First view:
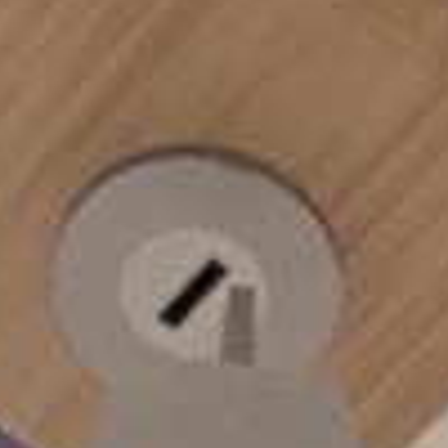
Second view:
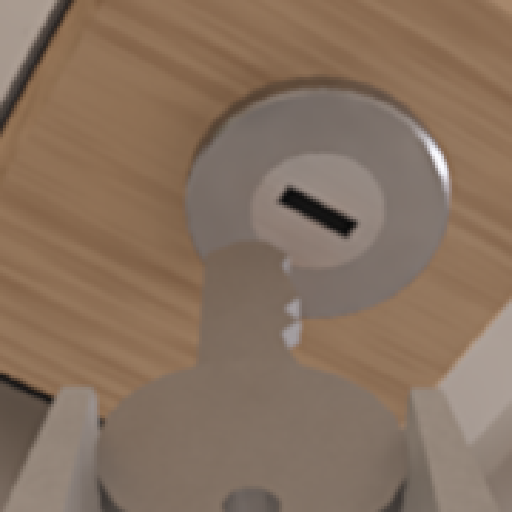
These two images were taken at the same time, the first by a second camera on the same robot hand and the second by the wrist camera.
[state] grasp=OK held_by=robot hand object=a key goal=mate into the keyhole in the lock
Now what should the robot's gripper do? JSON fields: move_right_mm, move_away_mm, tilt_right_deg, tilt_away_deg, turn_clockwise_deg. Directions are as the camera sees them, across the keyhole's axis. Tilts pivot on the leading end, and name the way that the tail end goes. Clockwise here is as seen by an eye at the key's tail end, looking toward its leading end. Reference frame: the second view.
{"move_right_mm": 7.0, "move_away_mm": 5.1, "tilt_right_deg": 0, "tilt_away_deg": 4, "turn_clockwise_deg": 31}

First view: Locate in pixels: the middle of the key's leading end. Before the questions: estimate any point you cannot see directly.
(236, 312)

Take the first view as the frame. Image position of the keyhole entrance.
(193, 293)

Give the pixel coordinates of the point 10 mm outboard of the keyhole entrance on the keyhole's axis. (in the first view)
(182, 341)

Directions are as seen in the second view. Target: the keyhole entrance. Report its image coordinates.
(318, 212)

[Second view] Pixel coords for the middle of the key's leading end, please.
(252, 250)

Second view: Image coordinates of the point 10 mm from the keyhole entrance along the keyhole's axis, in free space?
(322, 260)

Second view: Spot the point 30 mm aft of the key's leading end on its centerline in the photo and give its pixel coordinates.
(251, 433)

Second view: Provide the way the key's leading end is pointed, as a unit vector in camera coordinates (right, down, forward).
[-0.02, -0.49, 0.87]

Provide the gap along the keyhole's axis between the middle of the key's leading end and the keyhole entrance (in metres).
0.016 m

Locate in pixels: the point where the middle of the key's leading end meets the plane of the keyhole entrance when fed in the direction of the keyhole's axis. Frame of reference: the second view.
(252, 174)

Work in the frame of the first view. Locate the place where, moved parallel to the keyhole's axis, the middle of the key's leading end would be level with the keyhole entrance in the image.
(249, 237)

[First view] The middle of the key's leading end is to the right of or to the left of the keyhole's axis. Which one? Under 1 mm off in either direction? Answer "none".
Right
